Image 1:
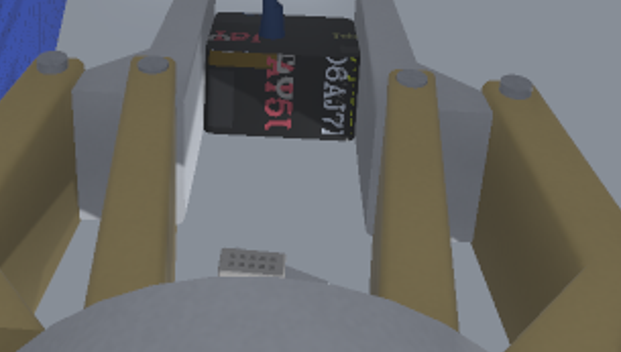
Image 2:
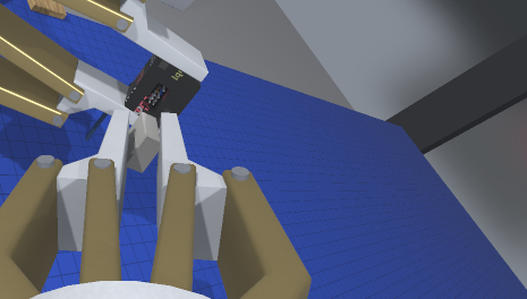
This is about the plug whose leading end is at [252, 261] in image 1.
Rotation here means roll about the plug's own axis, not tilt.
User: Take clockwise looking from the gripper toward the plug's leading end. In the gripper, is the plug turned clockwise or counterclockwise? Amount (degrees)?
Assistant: Clockwise, 28.9°

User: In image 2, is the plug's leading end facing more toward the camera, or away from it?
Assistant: Away

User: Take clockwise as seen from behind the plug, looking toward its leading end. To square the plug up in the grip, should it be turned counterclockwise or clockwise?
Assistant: Counterclockwise

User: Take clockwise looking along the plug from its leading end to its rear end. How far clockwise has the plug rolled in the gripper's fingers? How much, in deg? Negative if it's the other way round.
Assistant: -28.9

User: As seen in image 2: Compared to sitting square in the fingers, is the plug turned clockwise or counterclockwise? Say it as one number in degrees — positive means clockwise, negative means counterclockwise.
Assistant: 28.9
